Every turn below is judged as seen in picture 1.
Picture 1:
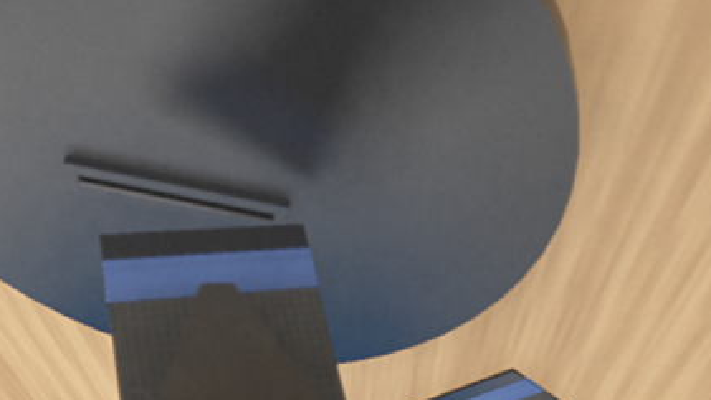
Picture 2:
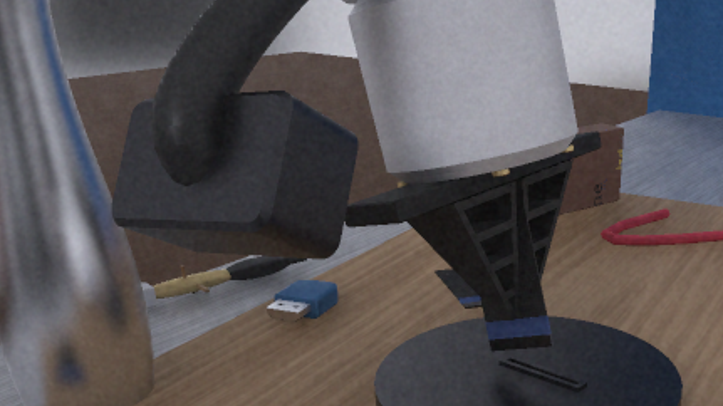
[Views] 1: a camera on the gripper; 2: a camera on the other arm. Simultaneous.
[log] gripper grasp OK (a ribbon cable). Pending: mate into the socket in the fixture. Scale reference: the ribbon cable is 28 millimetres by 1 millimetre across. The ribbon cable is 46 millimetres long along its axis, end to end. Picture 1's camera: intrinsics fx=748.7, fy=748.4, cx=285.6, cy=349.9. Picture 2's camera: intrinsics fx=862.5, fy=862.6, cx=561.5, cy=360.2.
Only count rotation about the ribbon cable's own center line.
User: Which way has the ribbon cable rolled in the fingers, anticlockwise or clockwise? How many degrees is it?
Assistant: Clockwise, 4.4°
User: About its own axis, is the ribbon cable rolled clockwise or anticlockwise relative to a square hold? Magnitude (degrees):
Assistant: Clockwise, 4.4°
